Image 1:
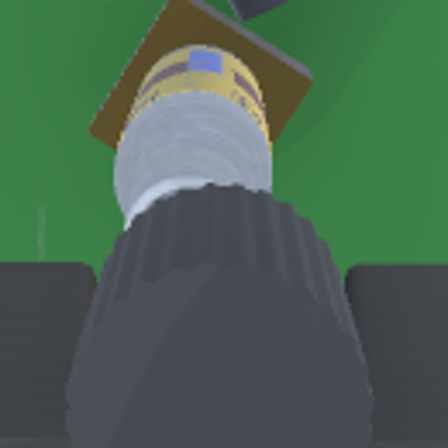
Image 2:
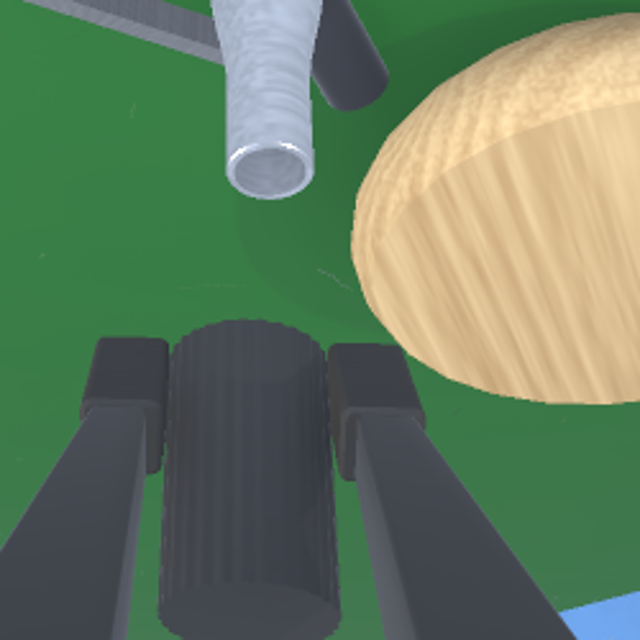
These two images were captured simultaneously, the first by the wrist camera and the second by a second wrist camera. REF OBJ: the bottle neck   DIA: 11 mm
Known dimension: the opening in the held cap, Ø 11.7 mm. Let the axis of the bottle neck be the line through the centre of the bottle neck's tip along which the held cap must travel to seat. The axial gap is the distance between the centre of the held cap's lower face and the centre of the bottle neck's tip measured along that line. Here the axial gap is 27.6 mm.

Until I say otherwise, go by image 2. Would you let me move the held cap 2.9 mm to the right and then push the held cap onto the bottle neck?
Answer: Yes. It's already straight, so go ahead.
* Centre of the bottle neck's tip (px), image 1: (186, 239)
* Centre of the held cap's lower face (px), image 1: (219, 304)
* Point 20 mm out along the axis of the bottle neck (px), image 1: (181, 289)
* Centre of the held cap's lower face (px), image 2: (247, 363)
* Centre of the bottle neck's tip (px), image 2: (270, 172)
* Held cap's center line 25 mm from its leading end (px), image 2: (248, 583)
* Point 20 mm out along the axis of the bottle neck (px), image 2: (272, 304)
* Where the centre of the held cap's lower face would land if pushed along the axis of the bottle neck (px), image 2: (247, 175)
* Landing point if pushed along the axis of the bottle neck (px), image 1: (220, 233)
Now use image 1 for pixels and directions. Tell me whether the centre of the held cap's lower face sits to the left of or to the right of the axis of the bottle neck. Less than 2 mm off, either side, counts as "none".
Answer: Right
